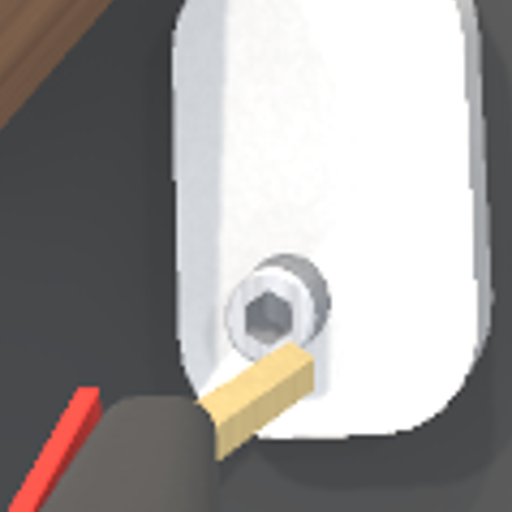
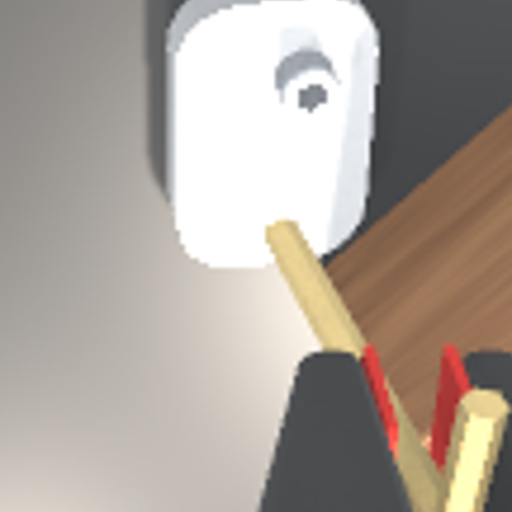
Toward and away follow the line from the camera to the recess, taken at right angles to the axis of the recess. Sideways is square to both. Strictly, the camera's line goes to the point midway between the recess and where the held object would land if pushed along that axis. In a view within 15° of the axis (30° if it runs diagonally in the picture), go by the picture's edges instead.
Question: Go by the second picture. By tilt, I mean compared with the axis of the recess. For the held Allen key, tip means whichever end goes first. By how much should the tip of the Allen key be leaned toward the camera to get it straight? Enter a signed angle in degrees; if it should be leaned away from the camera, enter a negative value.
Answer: -4°

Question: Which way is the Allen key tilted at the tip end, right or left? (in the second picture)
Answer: Left

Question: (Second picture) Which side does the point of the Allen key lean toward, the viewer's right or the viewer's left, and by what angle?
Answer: The viewer's left, 6°

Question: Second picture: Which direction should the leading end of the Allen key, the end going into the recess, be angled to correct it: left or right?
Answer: right

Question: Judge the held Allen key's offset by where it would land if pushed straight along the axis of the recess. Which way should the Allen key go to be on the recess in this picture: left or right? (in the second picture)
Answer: right

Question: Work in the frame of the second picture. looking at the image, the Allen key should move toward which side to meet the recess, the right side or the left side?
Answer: the right side

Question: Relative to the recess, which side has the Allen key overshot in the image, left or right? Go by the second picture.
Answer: Left
